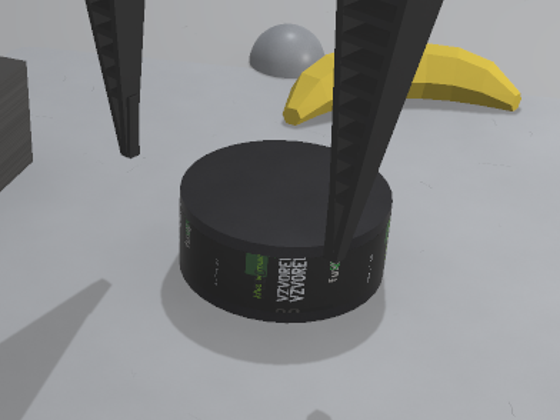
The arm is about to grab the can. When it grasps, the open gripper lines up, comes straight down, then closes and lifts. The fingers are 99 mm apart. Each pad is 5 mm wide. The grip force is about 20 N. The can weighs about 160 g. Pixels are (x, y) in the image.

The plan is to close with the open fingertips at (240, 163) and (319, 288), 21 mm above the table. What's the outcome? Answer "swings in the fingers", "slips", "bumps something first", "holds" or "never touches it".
holds
